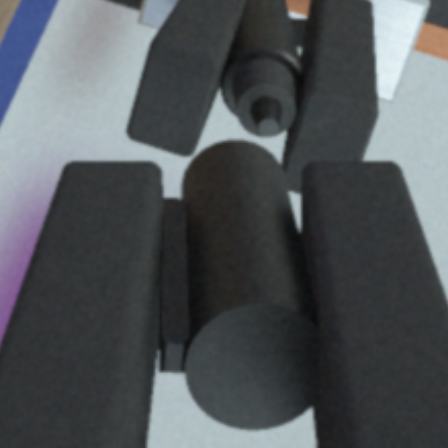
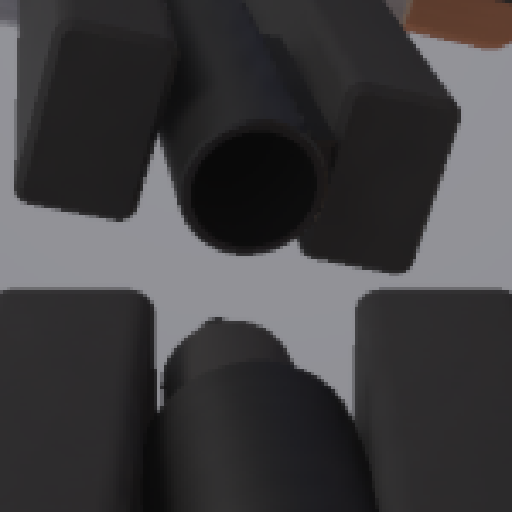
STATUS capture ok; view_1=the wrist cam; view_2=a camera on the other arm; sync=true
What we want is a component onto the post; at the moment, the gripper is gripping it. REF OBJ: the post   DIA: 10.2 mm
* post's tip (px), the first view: (268, 128)
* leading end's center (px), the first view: (233, 186)
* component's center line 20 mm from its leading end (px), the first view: (246, 278)
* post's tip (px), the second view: (215, 336)
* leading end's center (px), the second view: (254, 190)
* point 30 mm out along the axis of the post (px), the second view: (170, 166)
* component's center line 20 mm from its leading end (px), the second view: (216, 93)
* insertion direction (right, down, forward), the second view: [0.16, 0.28, -0.95]
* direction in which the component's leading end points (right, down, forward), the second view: [0.19, 0.33, -0.93]
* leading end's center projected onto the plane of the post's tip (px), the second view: (301, 315)
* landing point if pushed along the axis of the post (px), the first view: (229, 111)
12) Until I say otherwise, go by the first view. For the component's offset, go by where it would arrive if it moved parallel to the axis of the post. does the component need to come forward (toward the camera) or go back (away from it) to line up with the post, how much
back, 3 mm
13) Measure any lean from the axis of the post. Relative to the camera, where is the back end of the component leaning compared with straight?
Toward the camera
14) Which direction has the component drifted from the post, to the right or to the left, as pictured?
It has drifted to the left.
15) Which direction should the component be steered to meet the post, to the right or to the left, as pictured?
It should be steered to the right.
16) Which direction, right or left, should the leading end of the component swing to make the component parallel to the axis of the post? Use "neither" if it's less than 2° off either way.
right
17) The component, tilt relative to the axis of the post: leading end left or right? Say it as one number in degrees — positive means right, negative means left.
-3
